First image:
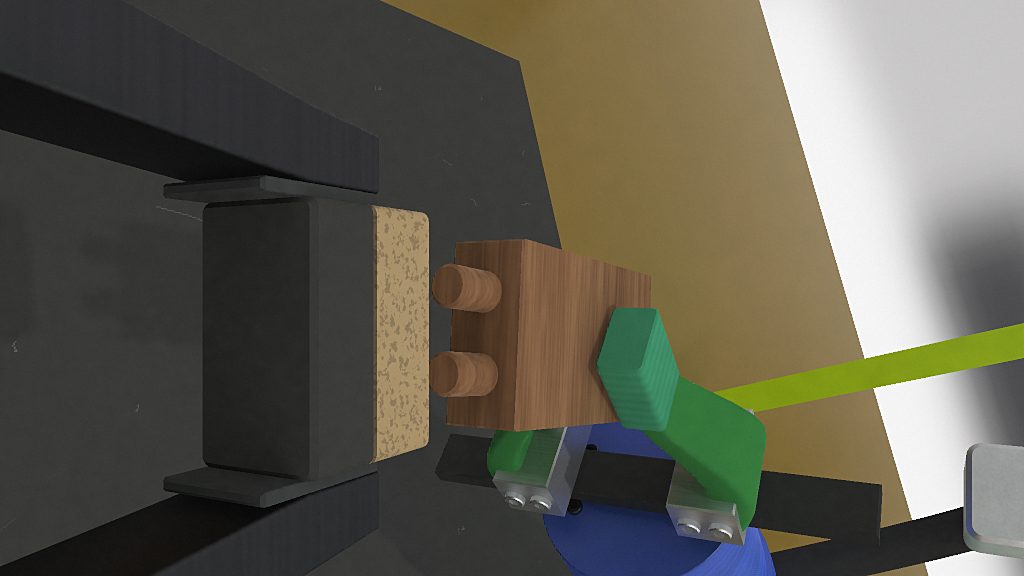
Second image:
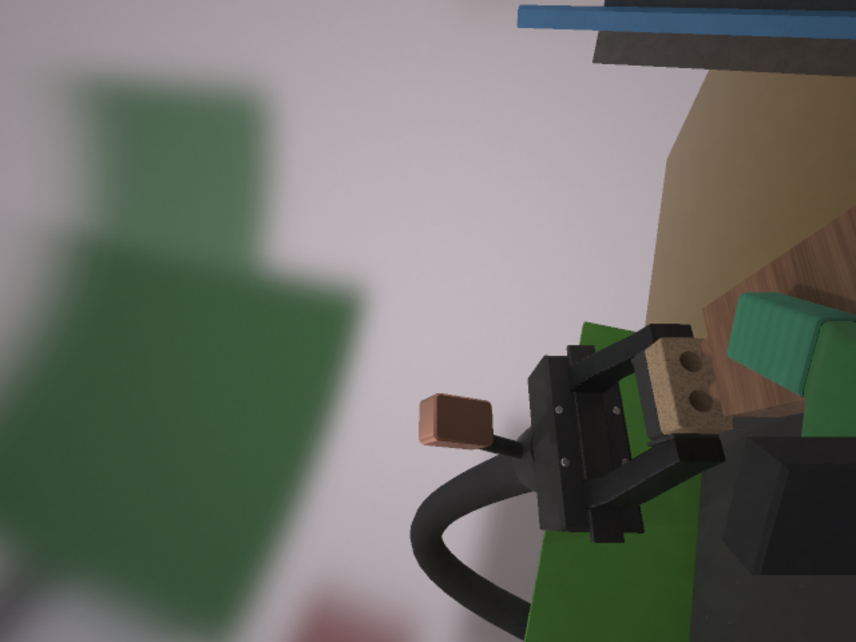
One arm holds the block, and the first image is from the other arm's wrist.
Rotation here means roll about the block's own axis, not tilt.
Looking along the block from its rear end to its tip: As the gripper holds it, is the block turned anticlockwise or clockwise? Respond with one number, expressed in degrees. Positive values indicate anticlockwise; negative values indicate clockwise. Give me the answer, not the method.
-1
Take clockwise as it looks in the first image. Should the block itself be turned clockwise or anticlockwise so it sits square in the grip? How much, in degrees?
Clockwise, 1°
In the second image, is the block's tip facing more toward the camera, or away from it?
Away
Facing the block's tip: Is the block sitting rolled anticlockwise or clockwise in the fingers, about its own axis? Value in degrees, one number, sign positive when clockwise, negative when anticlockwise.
-1
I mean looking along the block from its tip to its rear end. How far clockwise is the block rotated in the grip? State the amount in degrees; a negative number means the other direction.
-1
